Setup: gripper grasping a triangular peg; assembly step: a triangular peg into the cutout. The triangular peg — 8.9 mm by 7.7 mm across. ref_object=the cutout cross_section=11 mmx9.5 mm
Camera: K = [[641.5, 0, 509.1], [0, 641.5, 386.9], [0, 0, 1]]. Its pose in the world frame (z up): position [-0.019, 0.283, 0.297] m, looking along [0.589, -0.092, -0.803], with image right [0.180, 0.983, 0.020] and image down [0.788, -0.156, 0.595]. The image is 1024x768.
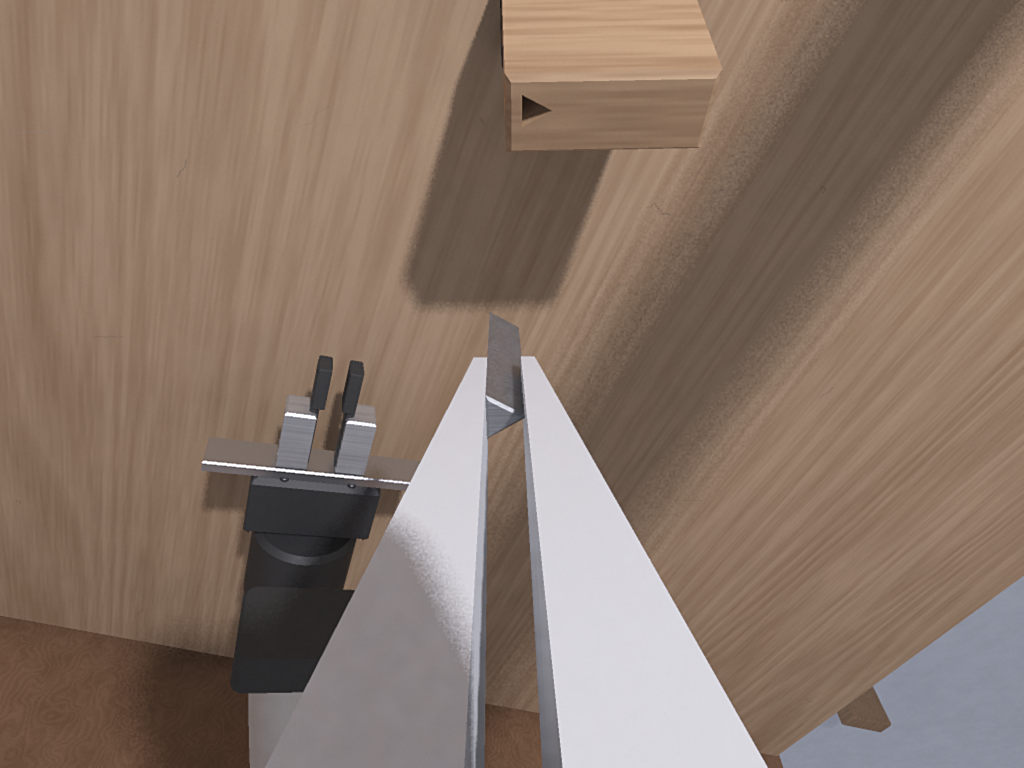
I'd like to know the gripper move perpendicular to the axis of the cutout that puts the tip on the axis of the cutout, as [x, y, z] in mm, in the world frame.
[-13.7, 13.9, 5.7]
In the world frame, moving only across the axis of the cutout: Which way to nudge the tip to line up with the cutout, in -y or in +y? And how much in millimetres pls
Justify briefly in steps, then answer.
Move right ≈ 12.1 mm, along [0.13, 0.99, 0.01]
Move away from the camera ≈ -16.4 mm, along [0.93, -0.12, -0.34]
y: 12.1 × 0.99 + -16.4 × -0.12 = 13.9 mm
Answer: 13.9 mm +y
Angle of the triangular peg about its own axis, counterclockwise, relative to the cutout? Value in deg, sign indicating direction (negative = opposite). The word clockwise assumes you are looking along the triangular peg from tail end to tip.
0
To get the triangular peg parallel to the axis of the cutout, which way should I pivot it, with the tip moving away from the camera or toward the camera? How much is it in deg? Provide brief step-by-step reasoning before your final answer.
If it were straight, the triangular peg would be seen about 51° from end-on
It's seen about 16° from end-on
Its tail end leans 51 - 16 = 35° toward the camera, so its tip points away from the camera
Answer: 35° toward
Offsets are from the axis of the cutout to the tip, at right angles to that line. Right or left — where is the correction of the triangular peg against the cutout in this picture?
Right
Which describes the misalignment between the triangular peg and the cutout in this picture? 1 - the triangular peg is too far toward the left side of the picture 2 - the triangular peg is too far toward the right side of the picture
1
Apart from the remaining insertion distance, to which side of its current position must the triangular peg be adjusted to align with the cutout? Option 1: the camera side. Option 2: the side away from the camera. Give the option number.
1
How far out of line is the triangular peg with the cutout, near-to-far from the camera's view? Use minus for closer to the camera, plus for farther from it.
+16.4 mm
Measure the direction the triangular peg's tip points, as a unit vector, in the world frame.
[0.25, -0.04, -0.97]
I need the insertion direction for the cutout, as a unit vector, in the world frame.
[-0.34, 0.06, -0.94]
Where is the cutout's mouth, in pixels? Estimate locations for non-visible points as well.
[532, 111]
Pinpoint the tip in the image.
[499, 327]
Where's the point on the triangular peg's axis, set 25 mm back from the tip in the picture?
[499, 357]
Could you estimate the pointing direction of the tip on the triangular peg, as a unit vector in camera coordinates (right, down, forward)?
[-0.02, -0.37, 0.93]
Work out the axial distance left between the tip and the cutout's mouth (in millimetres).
72.0
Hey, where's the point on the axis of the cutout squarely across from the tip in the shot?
[544, 283]
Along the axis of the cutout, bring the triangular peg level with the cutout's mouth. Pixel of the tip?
[496, 157]
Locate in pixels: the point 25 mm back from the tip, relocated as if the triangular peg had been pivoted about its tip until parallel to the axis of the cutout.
[501, 405]
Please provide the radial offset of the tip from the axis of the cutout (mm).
20.3
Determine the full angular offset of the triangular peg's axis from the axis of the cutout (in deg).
35
